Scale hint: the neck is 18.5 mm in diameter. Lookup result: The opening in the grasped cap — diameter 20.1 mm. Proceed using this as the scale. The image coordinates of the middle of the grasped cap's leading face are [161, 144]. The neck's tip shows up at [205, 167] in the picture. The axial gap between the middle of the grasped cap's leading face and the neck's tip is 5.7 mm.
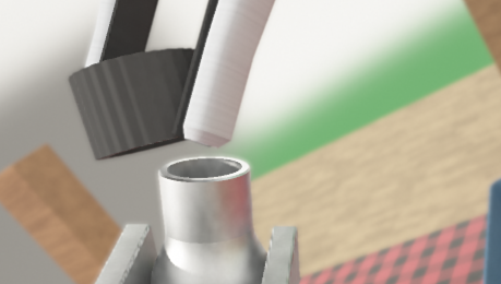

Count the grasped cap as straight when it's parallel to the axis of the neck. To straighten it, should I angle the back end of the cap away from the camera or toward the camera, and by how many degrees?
Toward the camera, 16 degrees
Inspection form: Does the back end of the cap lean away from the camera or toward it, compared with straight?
The back end leans 16° away from the camera.
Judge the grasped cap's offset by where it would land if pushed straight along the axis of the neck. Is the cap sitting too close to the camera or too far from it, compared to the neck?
Too close
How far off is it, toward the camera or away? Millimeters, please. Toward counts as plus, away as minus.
+1.7 mm
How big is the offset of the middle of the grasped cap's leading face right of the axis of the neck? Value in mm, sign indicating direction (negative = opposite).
-8.0
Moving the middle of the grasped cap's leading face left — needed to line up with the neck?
no
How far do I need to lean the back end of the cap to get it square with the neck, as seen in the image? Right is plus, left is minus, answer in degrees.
12°
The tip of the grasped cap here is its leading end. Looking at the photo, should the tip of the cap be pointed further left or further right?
It should be pointed further left.
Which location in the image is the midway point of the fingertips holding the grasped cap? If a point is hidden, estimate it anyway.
[146, 130]
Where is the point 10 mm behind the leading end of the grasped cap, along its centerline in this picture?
[145, 94]
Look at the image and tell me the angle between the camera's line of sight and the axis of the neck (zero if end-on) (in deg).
74
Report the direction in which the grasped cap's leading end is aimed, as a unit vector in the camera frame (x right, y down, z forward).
[0.25, 0.95, 0.17]
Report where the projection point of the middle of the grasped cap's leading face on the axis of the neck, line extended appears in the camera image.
[202, 140]
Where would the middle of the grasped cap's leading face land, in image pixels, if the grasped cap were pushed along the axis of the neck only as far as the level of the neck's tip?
[164, 172]
